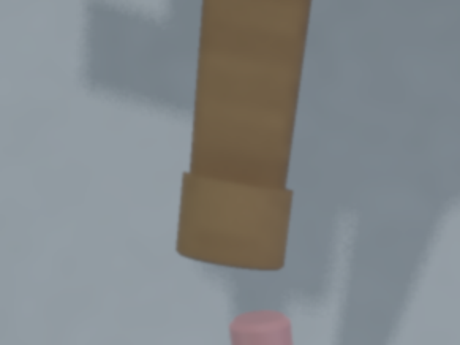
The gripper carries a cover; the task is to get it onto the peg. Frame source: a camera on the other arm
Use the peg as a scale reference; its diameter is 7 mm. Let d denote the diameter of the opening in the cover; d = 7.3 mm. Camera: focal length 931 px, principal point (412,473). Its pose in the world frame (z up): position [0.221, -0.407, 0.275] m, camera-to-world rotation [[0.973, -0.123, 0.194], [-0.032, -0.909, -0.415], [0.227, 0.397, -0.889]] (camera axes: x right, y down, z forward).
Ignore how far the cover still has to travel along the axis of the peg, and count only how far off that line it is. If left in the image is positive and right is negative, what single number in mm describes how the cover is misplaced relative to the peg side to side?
+2.5 mm
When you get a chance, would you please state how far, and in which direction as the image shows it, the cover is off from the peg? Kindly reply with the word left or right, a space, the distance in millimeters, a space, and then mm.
left 2.5 mm
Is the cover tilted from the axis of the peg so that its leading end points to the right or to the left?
Left
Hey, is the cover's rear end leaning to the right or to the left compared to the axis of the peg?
Right
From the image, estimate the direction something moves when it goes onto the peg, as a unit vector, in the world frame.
[0.01, -1.00, -0.02]
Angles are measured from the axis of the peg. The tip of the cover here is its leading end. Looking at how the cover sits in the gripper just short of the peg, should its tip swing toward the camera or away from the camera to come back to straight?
Its tip should swing 6° away from the camera.
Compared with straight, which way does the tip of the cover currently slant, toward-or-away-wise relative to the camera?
Toward the camera
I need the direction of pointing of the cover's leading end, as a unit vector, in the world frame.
[-0.22, -0.97, 0.07]
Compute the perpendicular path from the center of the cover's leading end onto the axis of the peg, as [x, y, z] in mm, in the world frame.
[2.4, 0.0, 1.1]
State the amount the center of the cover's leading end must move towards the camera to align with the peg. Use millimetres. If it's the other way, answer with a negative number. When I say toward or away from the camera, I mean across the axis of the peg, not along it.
1.0
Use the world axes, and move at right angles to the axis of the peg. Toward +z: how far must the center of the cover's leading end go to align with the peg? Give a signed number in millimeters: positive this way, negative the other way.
1.1
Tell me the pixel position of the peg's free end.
(259,317)
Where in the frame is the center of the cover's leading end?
(230,260)
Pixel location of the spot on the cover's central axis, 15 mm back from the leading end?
(245,117)
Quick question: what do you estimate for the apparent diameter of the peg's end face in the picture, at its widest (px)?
50
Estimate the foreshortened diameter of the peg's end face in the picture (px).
14
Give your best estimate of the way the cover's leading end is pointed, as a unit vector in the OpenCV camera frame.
[-0.17, 0.94, 0.30]
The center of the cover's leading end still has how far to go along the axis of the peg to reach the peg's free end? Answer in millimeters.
6.4 mm
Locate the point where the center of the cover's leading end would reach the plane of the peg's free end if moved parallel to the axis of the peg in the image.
(237,316)
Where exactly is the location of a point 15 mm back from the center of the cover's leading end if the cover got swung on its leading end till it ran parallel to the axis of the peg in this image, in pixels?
(212,116)
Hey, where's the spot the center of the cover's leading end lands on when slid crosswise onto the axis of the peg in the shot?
(253,260)
